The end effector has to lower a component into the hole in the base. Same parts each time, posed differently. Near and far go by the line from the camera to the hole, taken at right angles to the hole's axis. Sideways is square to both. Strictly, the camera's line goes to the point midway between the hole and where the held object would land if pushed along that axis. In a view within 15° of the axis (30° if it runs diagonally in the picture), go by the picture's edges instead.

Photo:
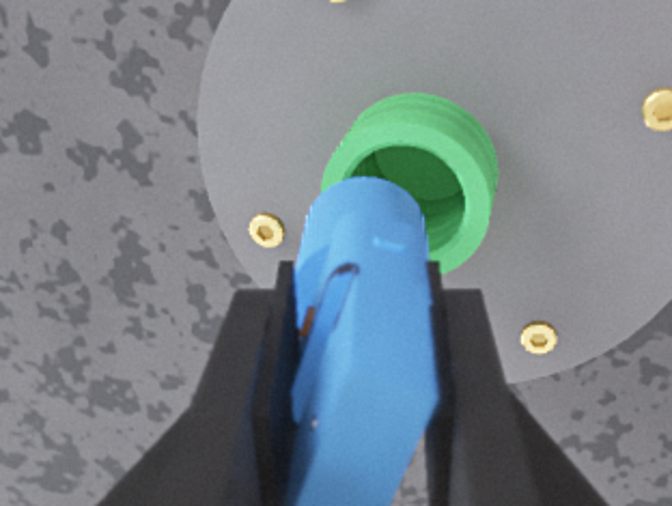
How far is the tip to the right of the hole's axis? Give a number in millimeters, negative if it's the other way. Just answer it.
-3.5
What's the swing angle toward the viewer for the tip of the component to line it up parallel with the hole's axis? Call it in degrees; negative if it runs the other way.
8
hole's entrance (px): (403, 205)
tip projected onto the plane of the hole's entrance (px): (370, 216)

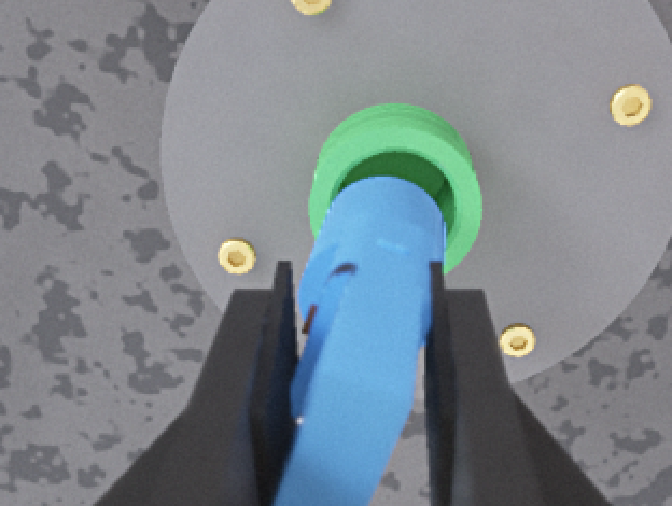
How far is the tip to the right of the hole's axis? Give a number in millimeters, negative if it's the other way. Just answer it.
-1.1
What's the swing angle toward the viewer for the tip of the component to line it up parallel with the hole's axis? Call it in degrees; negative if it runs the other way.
0
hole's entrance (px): (395, 212)
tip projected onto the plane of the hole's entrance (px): (387, 222)

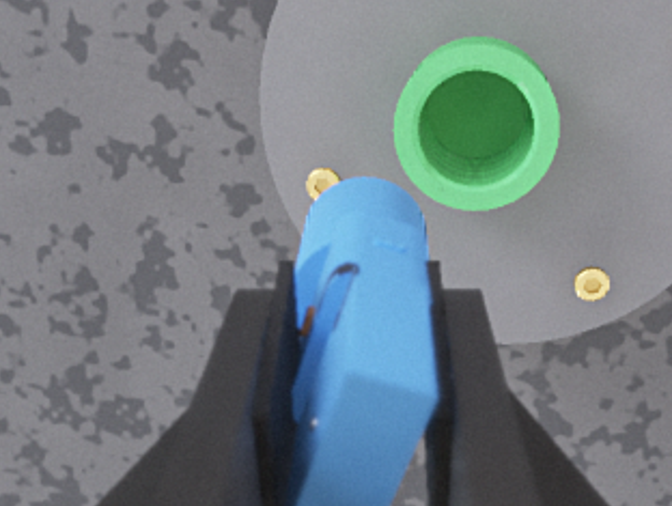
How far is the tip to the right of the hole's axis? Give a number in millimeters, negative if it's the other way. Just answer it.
-13.9
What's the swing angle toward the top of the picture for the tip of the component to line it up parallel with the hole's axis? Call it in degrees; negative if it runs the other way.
-5
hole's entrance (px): (475, 130)
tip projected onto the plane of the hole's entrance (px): (376, 200)

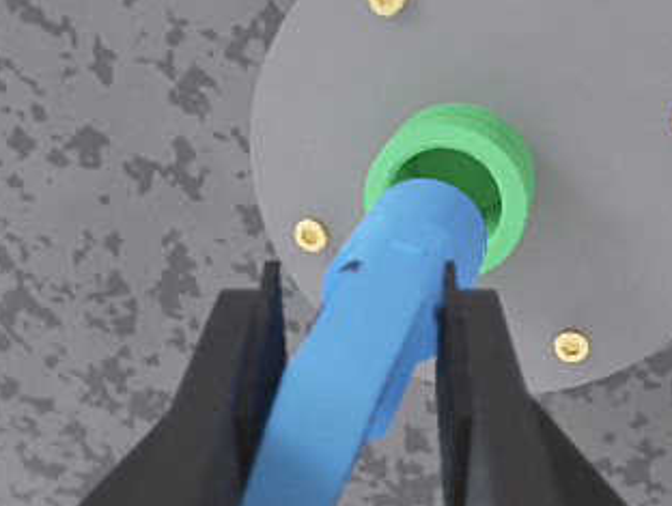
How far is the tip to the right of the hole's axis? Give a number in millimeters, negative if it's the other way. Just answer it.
0.0
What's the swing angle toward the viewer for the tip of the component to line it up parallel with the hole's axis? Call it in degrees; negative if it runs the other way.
0
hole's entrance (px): (443, 205)
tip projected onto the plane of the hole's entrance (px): (442, 206)

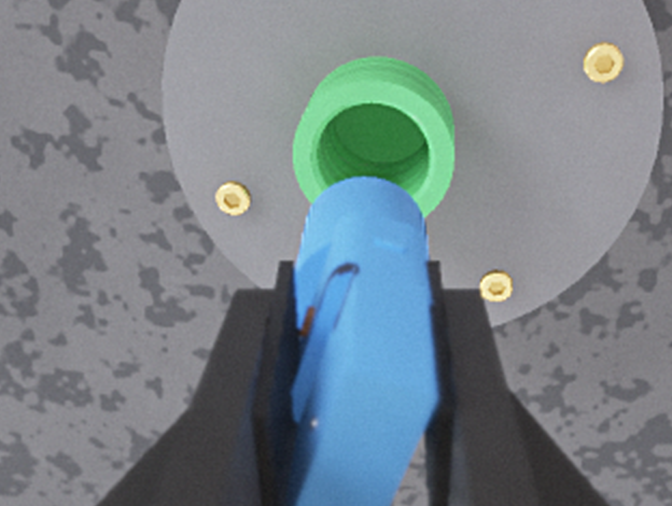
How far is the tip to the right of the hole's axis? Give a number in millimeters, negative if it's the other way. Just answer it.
0.9
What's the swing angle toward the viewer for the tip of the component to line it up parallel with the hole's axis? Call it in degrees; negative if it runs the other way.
4
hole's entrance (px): (372, 160)
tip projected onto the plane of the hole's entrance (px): (373, 189)

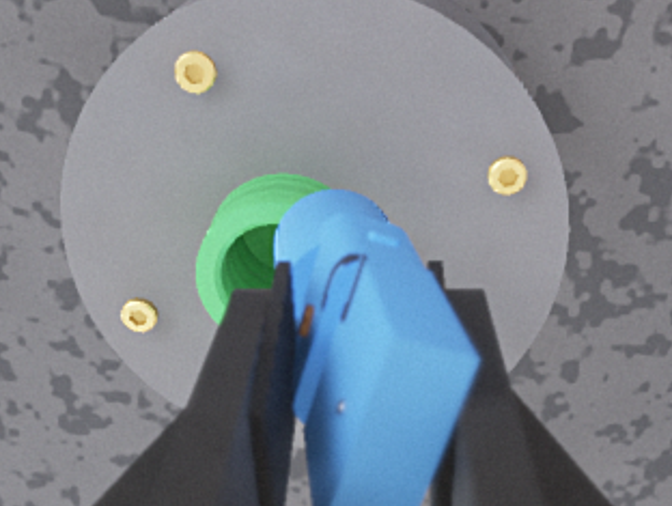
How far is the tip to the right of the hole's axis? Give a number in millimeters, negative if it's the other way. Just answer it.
6.1
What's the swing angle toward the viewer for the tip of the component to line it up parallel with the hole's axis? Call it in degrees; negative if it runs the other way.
6
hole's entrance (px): (278, 280)
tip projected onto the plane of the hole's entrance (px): (332, 235)
